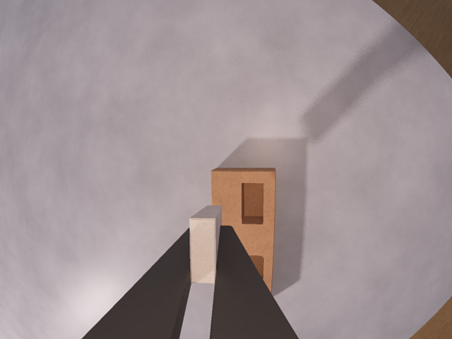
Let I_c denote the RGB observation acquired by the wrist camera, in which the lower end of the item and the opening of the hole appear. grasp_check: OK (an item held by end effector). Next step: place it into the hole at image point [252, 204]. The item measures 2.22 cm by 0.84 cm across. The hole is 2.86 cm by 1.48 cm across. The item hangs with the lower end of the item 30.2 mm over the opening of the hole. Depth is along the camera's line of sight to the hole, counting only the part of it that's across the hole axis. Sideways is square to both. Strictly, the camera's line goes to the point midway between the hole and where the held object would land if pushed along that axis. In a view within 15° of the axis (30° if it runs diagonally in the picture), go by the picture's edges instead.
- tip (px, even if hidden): (214, 224)
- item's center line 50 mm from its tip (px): (206, 242)
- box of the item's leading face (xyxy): [208, 206, 221, 242]
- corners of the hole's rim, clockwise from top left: (241, 182), (263, 183), (263, 224), (241, 223)
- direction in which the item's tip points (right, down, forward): [0.00, 0.06, 1.00]
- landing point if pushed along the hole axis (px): (223, 210)
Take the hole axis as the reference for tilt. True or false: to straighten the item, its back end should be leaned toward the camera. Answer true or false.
false
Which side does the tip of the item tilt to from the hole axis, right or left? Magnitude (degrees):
left, 3°
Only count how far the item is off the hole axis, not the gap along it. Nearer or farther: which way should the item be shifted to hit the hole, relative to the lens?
Nearer
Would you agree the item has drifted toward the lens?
No
